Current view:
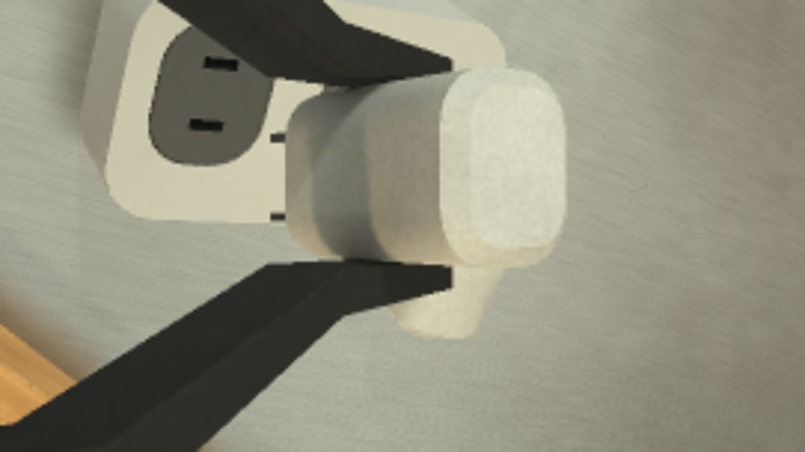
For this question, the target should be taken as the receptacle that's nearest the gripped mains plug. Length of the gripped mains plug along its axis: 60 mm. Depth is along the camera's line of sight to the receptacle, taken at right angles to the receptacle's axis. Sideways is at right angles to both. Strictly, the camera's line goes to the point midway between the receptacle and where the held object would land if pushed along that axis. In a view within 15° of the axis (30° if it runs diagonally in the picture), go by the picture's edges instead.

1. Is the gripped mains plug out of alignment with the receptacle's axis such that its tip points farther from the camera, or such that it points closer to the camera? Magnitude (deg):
Farther, 18°
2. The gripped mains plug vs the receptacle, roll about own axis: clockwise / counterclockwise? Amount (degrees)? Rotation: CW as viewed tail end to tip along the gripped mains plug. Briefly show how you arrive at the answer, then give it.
Across its tip, its midline runs from [286, 221] to [286, 134]
Matched to the receptacle, that would run from [285, 221] to [288, 134]
So it's rolled about 2° counterclockwise
=> Counterclockwise, 2°
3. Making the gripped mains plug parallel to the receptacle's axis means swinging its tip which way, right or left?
Right
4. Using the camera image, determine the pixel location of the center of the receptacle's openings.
[213, 95]
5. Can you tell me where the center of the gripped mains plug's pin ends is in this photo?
[286, 178]
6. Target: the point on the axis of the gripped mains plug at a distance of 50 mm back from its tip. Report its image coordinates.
[469, 169]
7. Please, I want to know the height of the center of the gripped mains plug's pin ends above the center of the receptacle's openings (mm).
37.1 mm
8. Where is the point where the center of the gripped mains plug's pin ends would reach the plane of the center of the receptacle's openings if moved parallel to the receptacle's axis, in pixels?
[213, 90]
